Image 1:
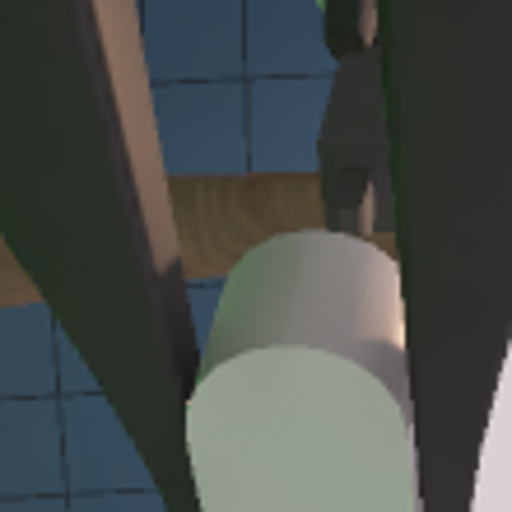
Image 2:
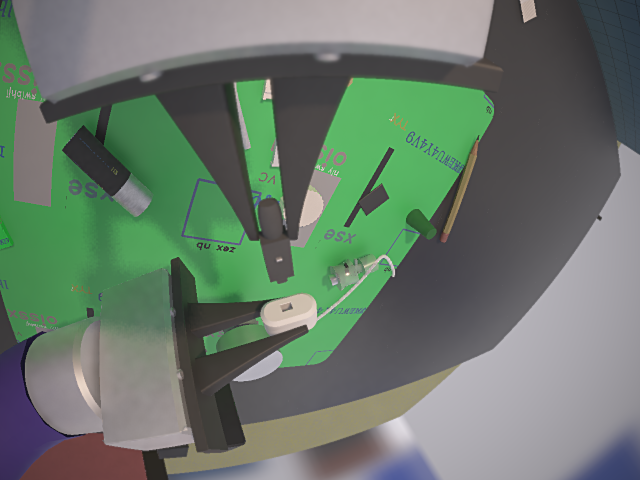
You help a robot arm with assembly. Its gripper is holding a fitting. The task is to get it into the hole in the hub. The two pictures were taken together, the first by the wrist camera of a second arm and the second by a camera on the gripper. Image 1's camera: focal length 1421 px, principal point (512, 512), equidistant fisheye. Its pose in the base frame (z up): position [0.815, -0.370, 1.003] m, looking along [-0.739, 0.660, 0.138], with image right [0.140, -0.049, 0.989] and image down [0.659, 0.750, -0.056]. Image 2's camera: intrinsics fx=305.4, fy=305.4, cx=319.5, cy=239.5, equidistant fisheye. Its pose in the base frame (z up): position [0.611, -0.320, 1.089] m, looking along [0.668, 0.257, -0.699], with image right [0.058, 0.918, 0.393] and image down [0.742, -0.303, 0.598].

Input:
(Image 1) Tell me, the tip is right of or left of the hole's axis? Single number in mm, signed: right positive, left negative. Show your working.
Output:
Tip at (350, 222), hole at (322, 366)
Gap along the axis ≈ 22.2 mm
Pushed straight in, it lands at (322, 368)
Its miss has a component of 0.9 px right
Scale that way ≈ 13.21 px/mm
Offset = 0.9 / 13.21 = 0.1 mm
Answer: +0.1
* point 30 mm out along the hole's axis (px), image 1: (357, 179)
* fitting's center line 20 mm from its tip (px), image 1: (369, 124)
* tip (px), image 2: (281, 281)
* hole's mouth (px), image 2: (286, 306)
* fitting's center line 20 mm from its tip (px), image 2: (276, 250)
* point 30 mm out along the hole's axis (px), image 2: (279, 270)
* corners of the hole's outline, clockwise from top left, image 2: (280, 304), (290, 302), (292, 308), (282, 311)
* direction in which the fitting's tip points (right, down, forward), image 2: [0.00, 0.65, 0.76]
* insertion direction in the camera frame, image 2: [0.00, 0.65, 0.76]
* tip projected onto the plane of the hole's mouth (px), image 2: (286, 306)
